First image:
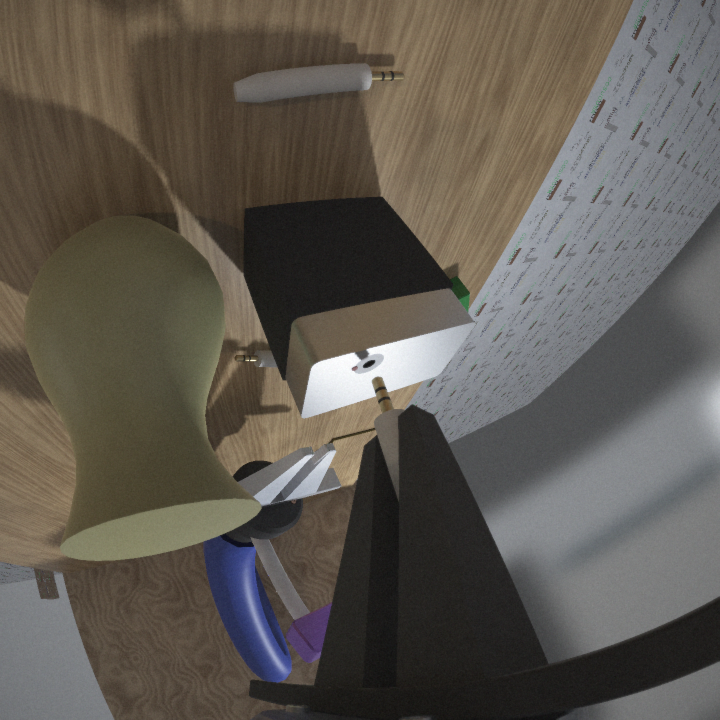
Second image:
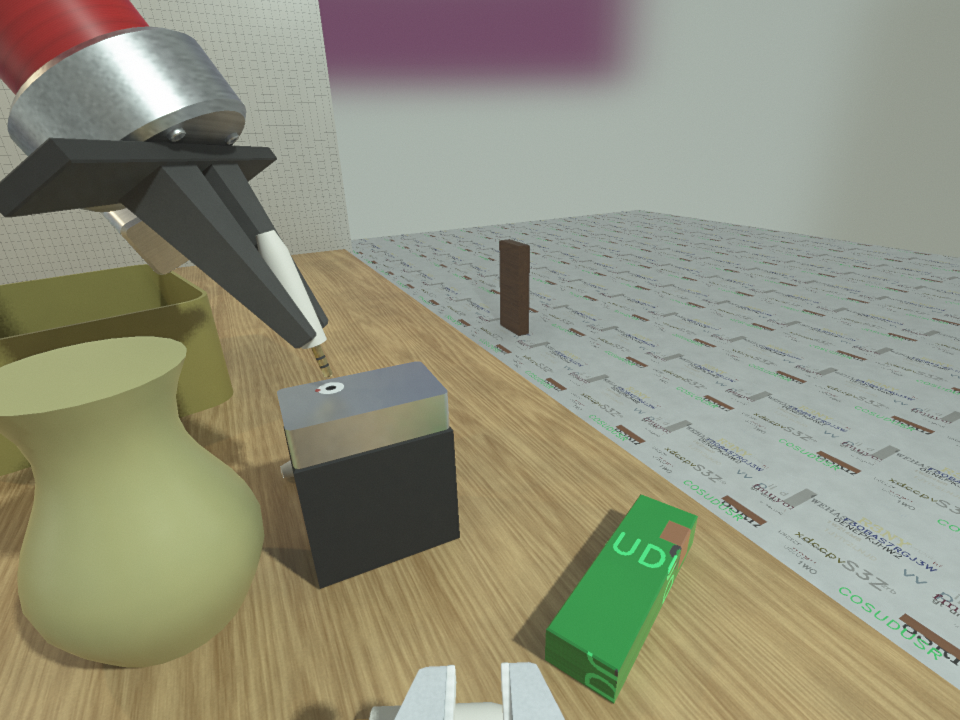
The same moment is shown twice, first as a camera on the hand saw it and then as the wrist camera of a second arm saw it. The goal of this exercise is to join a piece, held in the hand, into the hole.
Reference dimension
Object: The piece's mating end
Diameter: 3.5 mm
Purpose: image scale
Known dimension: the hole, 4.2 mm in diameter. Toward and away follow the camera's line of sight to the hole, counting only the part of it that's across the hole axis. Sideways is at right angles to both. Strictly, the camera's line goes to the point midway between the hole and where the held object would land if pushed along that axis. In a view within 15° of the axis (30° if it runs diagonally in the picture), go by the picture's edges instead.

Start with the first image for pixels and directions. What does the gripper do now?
Tilt the piece's back end 7.1 degrees right and 12.6 degrees away from the camera, pivoting on its tip. Then guide it straight in.
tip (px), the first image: (376, 378)
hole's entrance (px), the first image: (369, 363)
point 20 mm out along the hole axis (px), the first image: (399, 421)
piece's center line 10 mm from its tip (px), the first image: (386, 406)
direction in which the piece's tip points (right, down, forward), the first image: [-0.24, -0.76, 0.61]
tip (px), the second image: (328, 376)
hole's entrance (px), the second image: (330, 388)
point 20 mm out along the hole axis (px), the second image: (322, 340)
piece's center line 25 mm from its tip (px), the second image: (302, 316)
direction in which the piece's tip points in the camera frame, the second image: [0.27, 0.88, 0.38]
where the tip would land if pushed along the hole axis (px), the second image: (331, 388)
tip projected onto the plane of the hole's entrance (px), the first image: (368, 364)
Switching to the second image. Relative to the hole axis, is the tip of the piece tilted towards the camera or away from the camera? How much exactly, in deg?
6.6 degrees towards
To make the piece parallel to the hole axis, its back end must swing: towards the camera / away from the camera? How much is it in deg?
6.6 degrees towards
